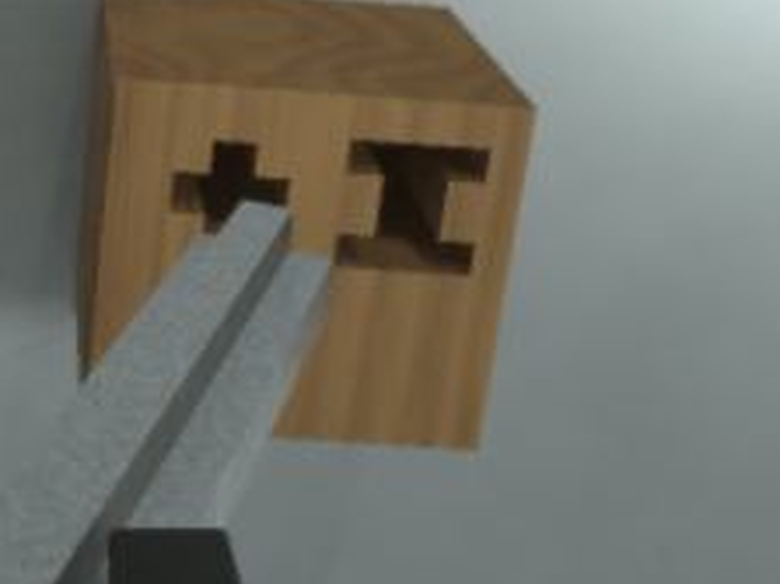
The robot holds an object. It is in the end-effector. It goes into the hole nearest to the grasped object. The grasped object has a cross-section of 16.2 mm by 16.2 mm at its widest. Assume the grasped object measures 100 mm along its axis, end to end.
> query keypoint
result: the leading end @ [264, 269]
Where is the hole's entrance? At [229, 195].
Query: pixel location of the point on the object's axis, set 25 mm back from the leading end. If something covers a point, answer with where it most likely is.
[202, 368]
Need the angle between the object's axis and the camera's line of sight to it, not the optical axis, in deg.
28
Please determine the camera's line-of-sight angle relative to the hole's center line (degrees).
28
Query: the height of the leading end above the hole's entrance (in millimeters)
31
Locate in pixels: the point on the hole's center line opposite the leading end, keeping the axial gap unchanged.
[263, 316]
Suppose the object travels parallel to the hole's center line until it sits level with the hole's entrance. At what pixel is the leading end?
[229, 155]
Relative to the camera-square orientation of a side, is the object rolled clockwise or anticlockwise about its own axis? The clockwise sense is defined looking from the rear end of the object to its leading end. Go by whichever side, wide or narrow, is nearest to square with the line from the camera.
anticlockwise
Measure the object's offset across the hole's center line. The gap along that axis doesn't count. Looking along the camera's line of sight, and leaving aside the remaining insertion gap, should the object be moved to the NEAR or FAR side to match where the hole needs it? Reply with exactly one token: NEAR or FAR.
FAR
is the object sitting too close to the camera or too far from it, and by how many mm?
too close to the camera, 6 mm
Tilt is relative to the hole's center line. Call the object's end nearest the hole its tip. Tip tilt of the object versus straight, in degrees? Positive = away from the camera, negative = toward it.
+11°
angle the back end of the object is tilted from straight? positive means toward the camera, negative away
+11°
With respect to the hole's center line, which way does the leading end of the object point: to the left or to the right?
right
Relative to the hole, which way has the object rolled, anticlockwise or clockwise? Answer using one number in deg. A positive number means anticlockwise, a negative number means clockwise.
4
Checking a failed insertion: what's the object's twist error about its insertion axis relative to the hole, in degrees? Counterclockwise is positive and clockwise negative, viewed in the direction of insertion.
4°
